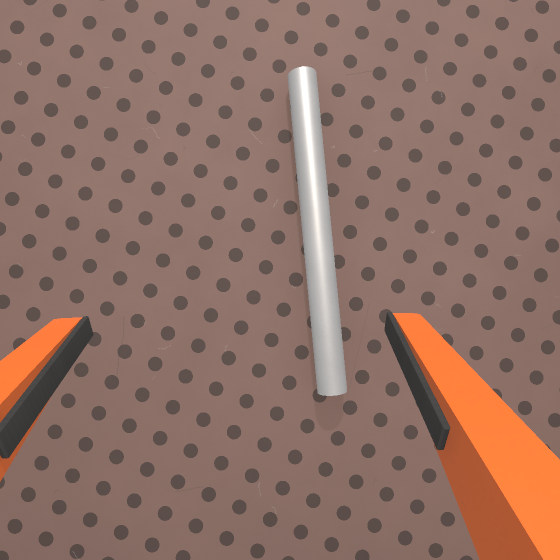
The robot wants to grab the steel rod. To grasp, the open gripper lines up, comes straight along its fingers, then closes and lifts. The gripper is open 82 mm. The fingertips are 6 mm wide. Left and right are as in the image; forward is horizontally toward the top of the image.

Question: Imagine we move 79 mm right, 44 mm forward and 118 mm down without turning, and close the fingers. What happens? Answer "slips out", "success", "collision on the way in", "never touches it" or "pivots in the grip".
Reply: collision on the way in

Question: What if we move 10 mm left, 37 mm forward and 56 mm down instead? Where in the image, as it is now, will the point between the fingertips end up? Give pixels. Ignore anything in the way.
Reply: [228, 225]

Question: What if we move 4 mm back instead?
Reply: [239, 336]

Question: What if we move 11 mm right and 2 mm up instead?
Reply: [277, 323]

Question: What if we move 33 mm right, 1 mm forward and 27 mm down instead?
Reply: [340, 313]

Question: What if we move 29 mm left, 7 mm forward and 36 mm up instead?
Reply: [64, 298]

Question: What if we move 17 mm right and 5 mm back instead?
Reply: [298, 342]

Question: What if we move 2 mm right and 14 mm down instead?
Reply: [250, 319]
